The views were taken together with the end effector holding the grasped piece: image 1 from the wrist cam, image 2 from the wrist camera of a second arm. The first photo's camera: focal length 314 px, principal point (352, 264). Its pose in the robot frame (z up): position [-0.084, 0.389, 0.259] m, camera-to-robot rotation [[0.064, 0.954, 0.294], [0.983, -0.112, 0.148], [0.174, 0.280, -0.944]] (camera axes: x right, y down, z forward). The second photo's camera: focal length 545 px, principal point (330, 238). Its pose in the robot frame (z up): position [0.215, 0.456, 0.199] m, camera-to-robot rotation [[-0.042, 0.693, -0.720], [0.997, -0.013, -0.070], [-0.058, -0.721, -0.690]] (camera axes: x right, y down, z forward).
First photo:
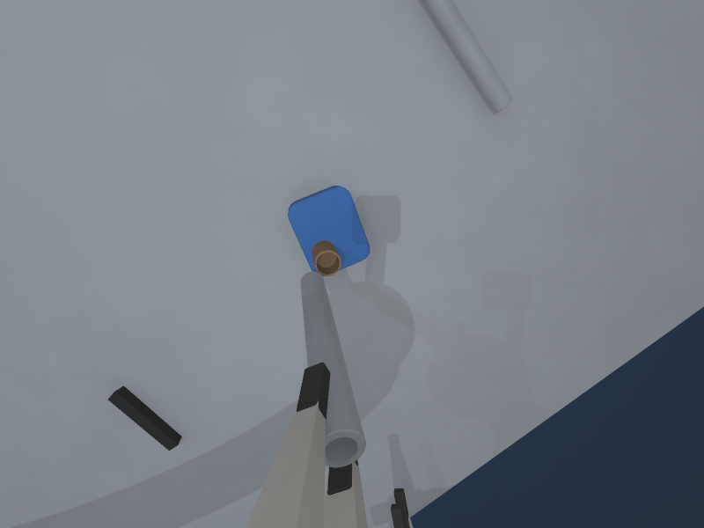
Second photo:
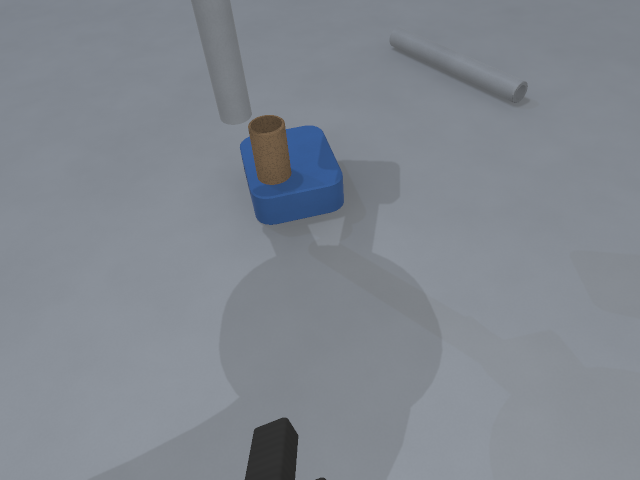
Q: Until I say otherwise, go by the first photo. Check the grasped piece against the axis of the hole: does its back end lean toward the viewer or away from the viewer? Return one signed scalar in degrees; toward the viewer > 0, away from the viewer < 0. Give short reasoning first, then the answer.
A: If it were straight, the grasped piece would be seen about 20° from end-on
It's seen about 24° from end-on
Its back end leans 24 - 20 = 4° away from the viewer, so its tip points toward the viewer
Answer: -4
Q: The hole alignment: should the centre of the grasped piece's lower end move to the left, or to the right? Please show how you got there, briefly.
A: Tip at (312, 282), hole at (328, 263)
Gap along the axis ≈ 10.8 mm
Pushed straight in, it lands at (311, 277)
Its miss has a component of 19.4 px to the left
Scale that way ≈ 1.45 px/mm
Offset = 19.4 / 1.45 = 13.4 mm
Answer: right
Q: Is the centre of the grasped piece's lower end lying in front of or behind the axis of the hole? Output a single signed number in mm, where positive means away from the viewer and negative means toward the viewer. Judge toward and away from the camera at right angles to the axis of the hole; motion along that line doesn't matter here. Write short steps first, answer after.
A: The first photo: tip at (312, 282), hole at (328, 263)
The second photo: tip at (235, 115), hole at (266, 124)
Let g be the gap along the axis, d the offset away from the first photo's camera, and s the offset to the right in the first photo
s ≈ -13.3 mm
In the first photo it looks 8.2 mm out along the axis: 0.3 g + 0.95 d + 0.1 s = 8.2
In the second photo it looks 6.3 mm out along the axis: 0.86 g - 0.52 d - 0.03 s = 6.3
Solving: g = 10.9 mm, d = 6.6 mm
Answer: 6.6
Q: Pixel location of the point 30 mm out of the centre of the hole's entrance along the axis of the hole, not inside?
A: (333, 277)
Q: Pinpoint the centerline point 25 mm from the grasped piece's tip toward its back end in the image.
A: (315, 299)
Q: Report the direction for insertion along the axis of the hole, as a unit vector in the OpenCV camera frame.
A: [-0.17, -0.28, 0.94]
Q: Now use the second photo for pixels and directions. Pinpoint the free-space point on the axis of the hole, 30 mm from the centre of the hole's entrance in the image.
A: (257, 68)
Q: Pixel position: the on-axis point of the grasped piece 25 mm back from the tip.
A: (225, 68)
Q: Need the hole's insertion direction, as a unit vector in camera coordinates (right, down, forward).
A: [0.06, 0.72, 0.69]
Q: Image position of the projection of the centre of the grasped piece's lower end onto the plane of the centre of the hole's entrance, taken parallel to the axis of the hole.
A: (239, 134)
